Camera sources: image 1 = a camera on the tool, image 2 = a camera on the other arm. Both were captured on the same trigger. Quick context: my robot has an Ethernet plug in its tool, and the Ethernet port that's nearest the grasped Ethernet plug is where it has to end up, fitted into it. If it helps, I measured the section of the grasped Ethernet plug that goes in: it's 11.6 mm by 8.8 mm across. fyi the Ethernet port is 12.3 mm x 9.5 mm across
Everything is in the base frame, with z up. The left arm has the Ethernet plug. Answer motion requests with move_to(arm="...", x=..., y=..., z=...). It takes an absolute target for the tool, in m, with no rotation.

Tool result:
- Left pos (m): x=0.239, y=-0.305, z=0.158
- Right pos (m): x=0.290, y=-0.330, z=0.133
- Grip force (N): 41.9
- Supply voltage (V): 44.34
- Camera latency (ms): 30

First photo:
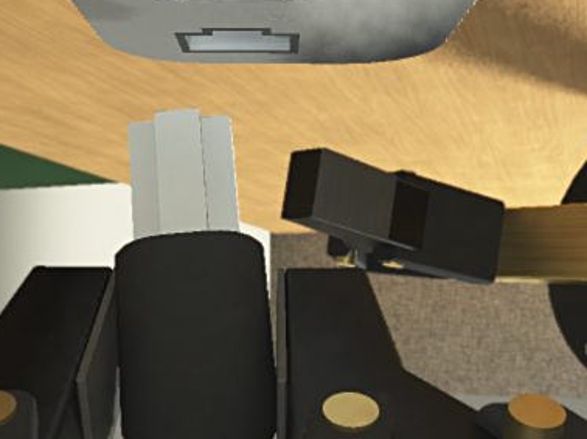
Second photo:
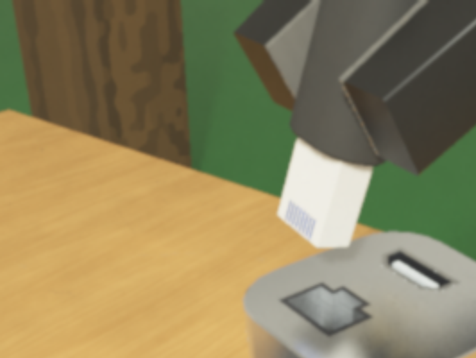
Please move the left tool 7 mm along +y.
move_to(arm="left", x=0.239, y=-0.298, z=0.158)
